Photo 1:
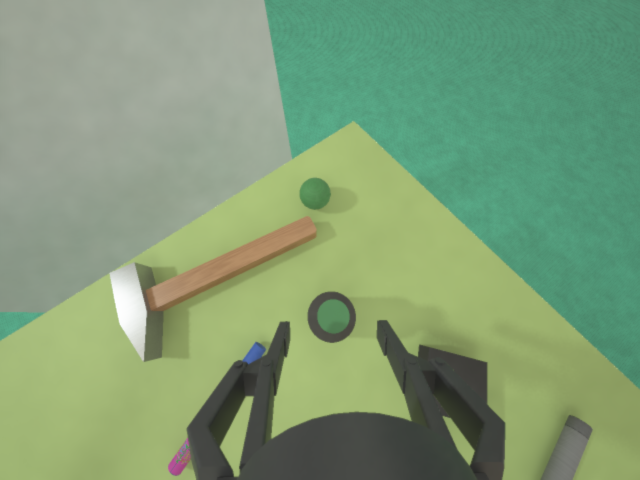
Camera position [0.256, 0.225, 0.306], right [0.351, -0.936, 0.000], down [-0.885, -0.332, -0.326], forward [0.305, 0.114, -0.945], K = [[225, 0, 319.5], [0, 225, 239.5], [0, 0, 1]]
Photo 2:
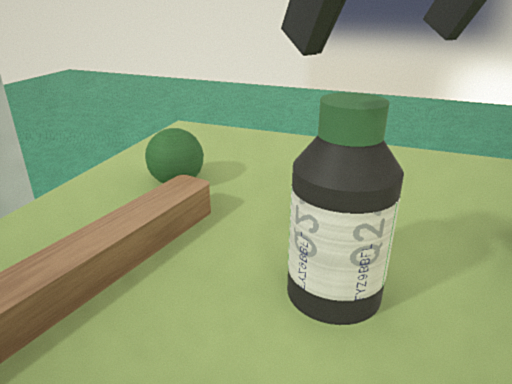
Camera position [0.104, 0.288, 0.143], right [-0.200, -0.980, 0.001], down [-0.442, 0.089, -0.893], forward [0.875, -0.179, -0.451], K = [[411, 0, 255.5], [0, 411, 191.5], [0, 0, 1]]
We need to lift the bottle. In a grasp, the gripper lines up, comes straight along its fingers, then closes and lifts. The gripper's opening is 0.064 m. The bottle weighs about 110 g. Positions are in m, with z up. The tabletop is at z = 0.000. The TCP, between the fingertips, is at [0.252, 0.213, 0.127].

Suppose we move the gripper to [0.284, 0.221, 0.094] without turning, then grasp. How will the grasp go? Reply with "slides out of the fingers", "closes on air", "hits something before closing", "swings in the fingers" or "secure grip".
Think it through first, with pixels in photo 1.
Open fingertips: [300, 290] and [369, 289]
Their height above the table: 0.094 m
Way in: clear.
The fingers overlap it by 0.012 m from their tips.
They meet a corner or a slope.
That's too steep for friction to hold.
Answer: slides out of the fingers
